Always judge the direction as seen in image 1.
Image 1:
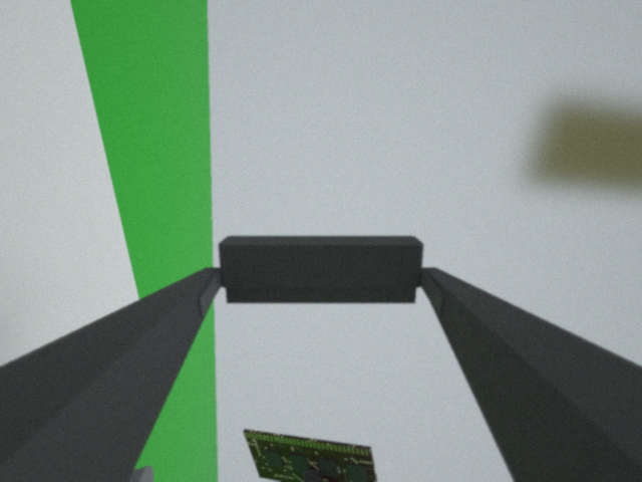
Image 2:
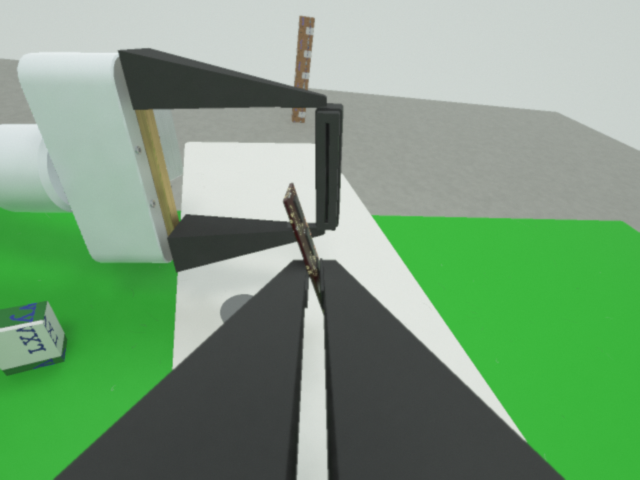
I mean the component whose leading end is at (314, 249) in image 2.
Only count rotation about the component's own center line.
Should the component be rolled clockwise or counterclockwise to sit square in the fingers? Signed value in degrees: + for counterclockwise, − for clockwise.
18

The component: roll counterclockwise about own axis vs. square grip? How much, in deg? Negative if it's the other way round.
-18
